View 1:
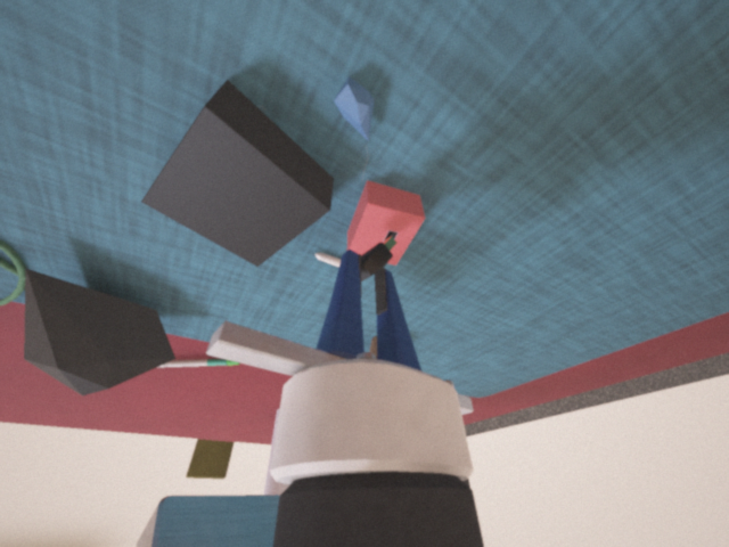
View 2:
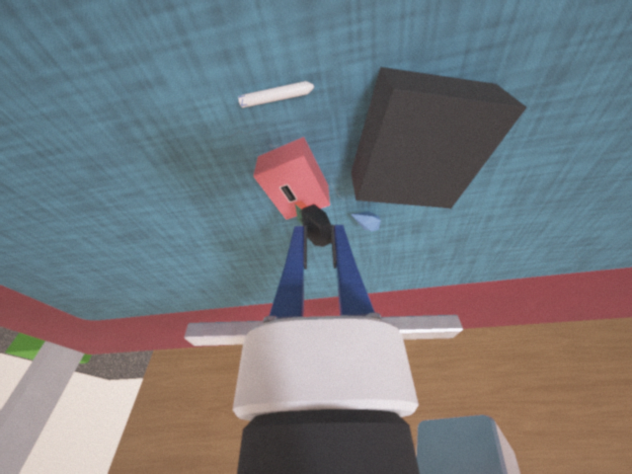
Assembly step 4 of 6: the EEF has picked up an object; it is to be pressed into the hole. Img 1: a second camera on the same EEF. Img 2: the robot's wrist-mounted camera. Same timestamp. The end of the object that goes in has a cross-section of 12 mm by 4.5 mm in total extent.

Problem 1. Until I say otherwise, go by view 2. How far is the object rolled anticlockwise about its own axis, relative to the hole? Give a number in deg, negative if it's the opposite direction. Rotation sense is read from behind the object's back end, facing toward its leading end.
-22

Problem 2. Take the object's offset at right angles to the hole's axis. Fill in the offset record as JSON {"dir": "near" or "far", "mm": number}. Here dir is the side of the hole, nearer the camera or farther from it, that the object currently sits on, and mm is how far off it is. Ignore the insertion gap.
{"dir": "far", "mm": 2.9}

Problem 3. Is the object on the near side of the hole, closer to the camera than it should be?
No

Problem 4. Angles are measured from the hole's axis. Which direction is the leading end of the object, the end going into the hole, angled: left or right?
left

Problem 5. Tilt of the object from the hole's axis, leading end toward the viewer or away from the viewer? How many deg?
away, 17 degrees

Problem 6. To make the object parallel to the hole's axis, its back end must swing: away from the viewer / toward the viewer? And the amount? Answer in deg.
away, 17 degrees
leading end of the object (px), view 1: (387, 244)
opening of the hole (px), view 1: (389, 239)
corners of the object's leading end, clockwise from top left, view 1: (376, 246), (392, 235), (397, 242), (382, 252)
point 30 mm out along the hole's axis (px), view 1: (393, 282)
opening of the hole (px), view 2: (288, 193)
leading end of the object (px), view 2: (299, 210)
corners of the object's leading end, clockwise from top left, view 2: (294, 202), (301, 200), (303, 217), (297, 220)
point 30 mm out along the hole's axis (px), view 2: (285, 231)
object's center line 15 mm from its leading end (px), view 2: (312, 222)
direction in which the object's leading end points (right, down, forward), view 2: [-0.51, -0.50, 0.69]
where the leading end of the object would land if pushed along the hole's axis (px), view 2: (299, 198)
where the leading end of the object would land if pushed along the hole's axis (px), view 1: (385, 230)

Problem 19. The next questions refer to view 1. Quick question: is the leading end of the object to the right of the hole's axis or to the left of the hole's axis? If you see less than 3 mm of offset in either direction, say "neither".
neither

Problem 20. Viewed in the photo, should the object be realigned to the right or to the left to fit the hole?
Right

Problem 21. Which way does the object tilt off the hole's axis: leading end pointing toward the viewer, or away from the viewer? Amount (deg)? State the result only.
away, 16 degrees

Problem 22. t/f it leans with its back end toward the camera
true
